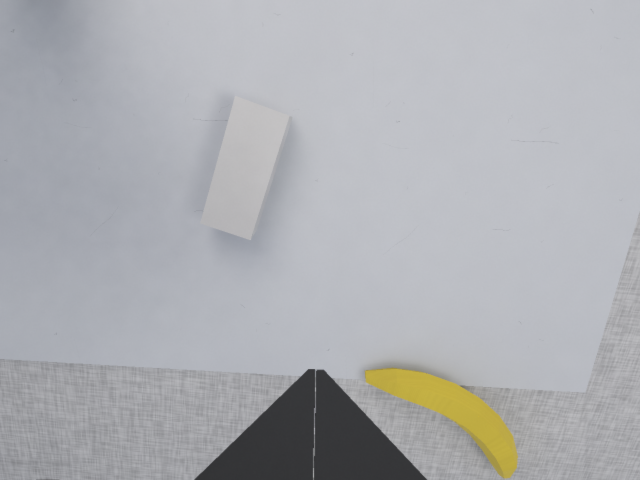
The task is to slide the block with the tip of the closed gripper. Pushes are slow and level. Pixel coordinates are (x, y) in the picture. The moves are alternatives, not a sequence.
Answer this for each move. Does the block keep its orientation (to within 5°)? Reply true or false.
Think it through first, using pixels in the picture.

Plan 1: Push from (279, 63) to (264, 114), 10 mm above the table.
Center of mass: (246, 169)
The line of the push goes through the center of mass.
That leaves almost no lever to turn it.
Answer: true

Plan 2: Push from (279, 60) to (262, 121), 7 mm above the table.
Center of mass: (246, 169)
The line of the push goes through the center of mass.
That leaves almost no lever to turn it.
Answer: true
